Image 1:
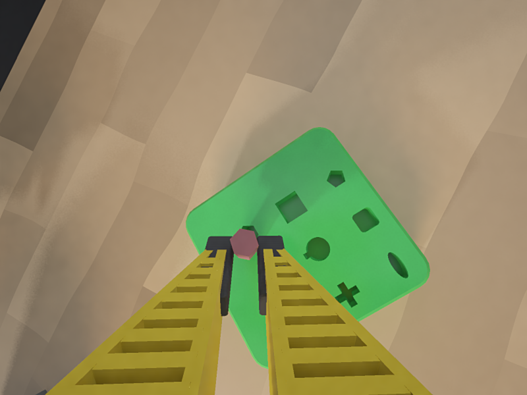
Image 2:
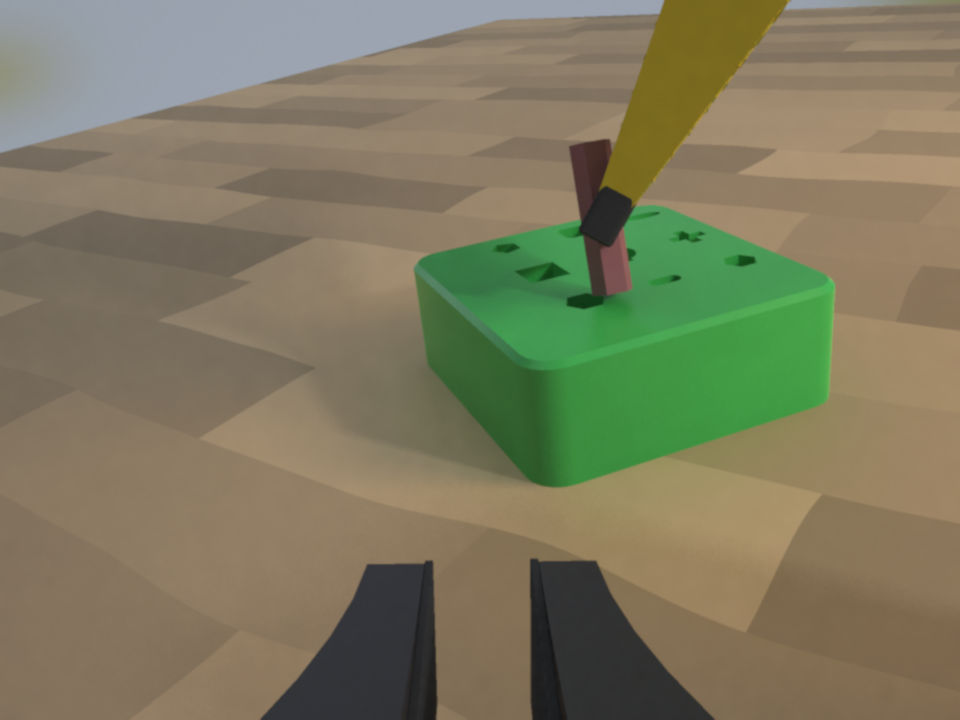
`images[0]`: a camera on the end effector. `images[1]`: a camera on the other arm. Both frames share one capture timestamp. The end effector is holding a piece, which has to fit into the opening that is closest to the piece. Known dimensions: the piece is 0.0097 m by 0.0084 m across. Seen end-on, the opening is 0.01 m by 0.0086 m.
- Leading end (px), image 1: [246, 249]
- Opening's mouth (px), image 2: [584, 301]
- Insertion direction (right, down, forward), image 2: [0.11, 0.90, 0.42]
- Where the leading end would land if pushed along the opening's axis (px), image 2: [613, 300]
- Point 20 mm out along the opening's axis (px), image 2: [579, 218]

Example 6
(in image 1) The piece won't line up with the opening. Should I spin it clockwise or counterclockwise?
Spin it 12° counterclockwise.

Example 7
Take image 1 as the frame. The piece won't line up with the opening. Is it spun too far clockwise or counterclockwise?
It's spun 12° too far clockwise.
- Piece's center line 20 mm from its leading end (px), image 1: [245, 245]
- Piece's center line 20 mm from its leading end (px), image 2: [599, 206]
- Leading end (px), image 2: [612, 292]
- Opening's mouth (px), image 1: [248, 235]
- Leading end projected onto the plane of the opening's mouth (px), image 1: [247, 249]

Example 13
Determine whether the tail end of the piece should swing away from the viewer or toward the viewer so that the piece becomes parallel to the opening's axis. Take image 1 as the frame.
Away
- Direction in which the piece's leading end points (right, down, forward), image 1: [-0.04, 0.25, 0.97]
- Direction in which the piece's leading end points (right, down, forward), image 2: [0.17, 0.98, 0.14]

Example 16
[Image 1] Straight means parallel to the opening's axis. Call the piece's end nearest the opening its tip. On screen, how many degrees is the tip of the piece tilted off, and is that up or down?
5°, down

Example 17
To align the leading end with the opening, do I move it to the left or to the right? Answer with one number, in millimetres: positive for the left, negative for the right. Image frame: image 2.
6.5

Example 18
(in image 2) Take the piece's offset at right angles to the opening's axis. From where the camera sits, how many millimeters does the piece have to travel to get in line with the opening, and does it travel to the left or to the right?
6.5 mm, to the left
